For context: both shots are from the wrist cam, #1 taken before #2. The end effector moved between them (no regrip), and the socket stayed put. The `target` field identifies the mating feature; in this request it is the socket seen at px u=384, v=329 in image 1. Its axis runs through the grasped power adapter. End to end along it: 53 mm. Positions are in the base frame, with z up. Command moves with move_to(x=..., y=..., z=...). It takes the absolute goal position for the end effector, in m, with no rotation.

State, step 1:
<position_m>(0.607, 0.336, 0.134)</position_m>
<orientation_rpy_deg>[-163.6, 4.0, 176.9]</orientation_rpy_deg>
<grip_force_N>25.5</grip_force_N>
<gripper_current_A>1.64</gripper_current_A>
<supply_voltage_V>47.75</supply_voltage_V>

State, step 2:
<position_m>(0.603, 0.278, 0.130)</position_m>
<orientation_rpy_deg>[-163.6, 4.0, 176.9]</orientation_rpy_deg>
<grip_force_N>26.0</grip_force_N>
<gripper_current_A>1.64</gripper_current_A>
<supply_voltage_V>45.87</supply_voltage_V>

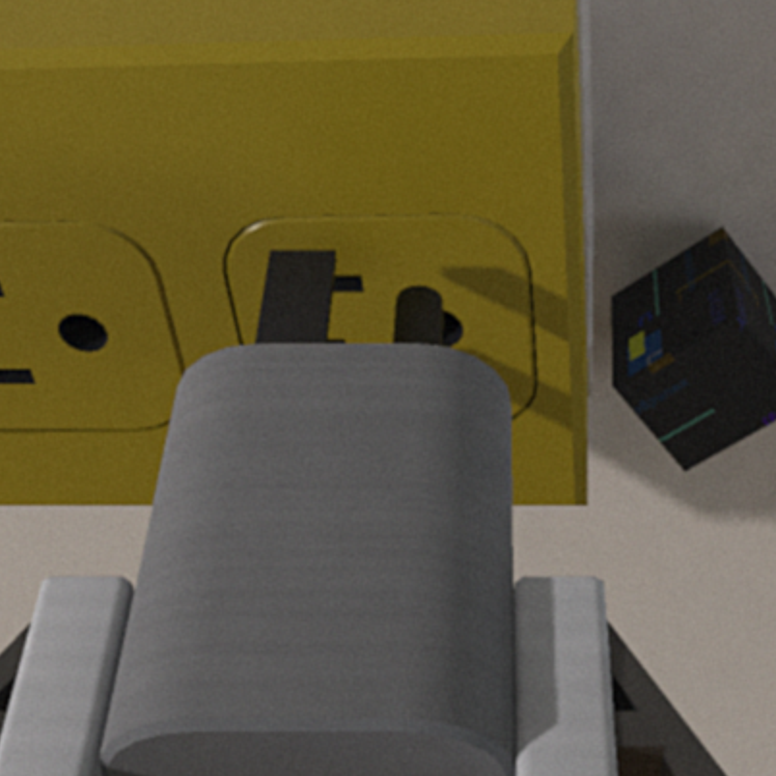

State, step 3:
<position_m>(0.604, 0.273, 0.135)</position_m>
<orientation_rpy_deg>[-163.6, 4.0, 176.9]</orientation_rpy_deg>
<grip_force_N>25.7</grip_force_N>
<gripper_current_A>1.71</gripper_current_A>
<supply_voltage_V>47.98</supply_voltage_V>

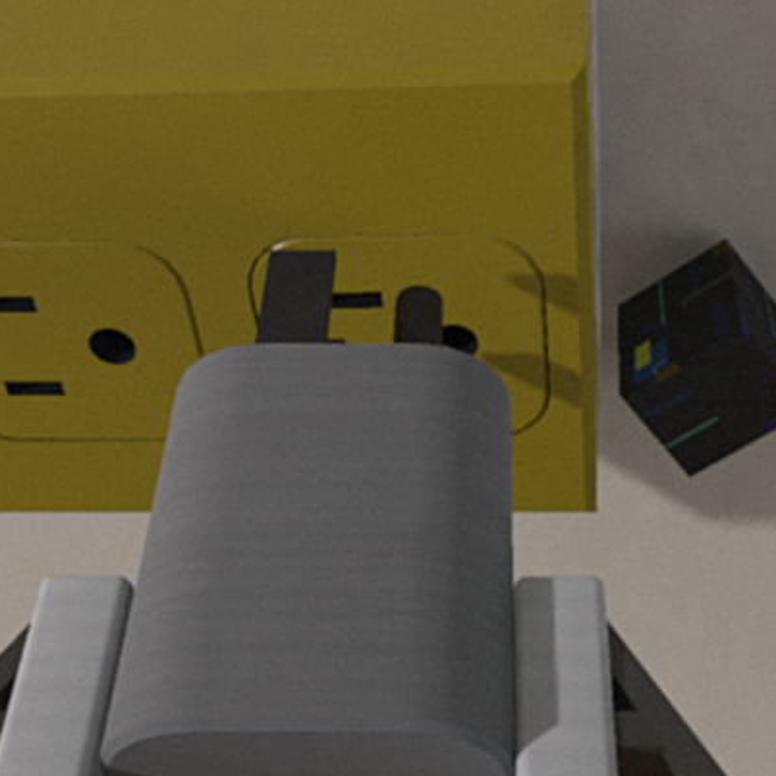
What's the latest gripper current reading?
1.71 A
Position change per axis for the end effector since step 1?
(-0.003, -0.063, 0.001)
